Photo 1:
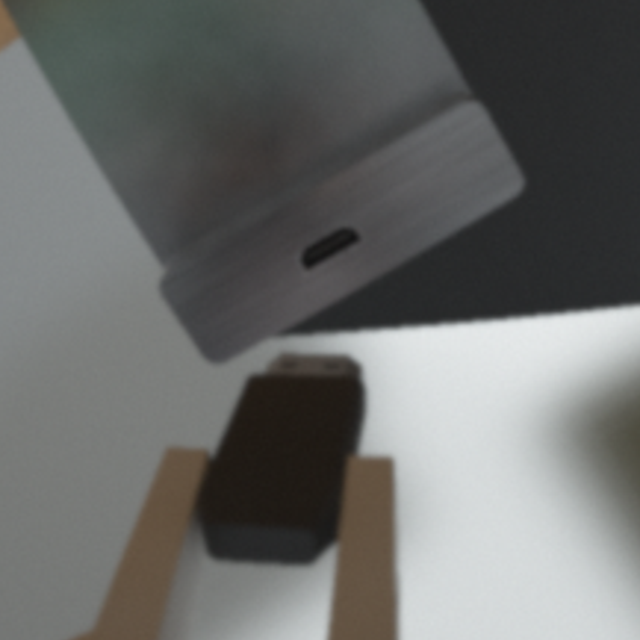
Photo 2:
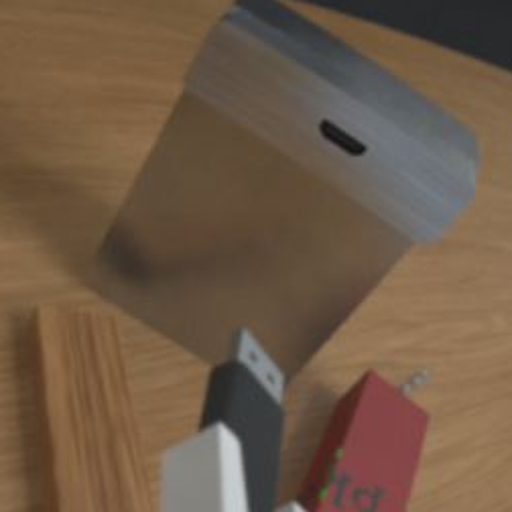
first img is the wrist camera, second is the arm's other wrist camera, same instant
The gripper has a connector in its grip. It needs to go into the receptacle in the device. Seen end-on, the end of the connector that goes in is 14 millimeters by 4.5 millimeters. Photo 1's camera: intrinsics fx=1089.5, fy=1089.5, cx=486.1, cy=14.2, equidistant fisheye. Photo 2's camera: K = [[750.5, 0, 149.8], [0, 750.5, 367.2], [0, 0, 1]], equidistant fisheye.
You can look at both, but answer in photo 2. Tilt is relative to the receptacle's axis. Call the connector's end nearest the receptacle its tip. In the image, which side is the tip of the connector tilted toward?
Left

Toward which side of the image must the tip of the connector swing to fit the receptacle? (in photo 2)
Right

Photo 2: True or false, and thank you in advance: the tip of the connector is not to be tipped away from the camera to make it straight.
False

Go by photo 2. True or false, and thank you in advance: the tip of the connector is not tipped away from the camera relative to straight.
True

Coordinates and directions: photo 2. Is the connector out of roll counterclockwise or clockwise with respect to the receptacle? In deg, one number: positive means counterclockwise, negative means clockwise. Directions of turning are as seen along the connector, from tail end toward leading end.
-28.6

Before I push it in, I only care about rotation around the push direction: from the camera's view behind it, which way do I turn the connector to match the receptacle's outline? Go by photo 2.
Counterclockwise

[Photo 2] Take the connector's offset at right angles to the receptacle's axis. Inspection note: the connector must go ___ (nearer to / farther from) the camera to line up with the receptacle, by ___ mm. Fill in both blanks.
Nearer to, 9.1 mm

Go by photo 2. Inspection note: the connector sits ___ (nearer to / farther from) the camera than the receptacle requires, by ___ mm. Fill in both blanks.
Farther from, 9.1 mm
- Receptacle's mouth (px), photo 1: (328, 246)
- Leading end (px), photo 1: (315, 366)
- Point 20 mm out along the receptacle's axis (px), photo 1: (332, 274)
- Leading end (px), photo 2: (254, 354)
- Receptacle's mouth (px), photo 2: (341, 139)
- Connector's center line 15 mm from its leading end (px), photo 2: (244, 417)
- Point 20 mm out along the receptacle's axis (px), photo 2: (331, 168)
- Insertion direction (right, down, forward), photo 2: [0.34, -0.62, 0.71]
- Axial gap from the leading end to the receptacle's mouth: 86.6 mm
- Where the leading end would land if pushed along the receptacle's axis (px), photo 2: (325, 165)
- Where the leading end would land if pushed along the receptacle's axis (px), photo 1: (305, 213)
